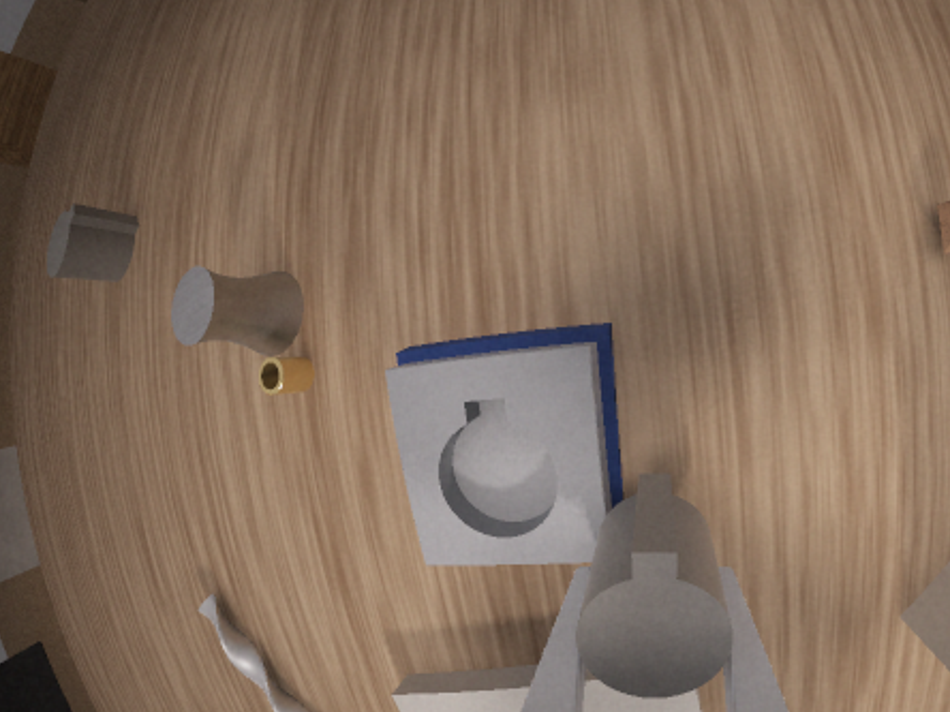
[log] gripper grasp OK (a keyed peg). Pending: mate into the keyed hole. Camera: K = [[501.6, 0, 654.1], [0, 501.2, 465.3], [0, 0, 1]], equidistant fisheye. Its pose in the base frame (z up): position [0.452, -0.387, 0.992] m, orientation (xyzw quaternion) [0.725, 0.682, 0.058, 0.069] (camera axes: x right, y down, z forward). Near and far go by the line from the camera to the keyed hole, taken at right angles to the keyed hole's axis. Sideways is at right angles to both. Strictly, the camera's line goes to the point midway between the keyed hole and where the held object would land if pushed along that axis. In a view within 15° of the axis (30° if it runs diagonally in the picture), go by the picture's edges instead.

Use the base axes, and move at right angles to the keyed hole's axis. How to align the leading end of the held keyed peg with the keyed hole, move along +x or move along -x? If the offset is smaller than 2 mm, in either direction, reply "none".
-x
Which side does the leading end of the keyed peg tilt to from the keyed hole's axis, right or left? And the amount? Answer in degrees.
0°
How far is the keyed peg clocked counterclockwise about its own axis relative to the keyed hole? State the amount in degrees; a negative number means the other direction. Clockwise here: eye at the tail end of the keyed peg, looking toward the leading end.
-4
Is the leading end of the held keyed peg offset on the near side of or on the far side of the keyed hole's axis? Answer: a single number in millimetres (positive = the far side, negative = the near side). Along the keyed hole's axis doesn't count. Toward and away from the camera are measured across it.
+1
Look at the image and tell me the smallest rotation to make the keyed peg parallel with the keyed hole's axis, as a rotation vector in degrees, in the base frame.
[0, 0, 0]
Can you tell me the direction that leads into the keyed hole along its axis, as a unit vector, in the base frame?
[-0.14, 0.00, -0.99]
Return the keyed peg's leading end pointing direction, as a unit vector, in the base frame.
[-0.14, 0.00, -0.99]
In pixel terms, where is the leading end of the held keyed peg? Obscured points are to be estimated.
[654, 545]
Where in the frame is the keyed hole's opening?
[496, 480]
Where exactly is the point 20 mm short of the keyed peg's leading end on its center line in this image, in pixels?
[654, 593]
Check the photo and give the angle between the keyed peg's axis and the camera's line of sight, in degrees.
27
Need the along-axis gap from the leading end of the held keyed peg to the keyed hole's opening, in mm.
1
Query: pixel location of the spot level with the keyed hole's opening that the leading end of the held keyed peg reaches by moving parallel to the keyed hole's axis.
[654, 542]
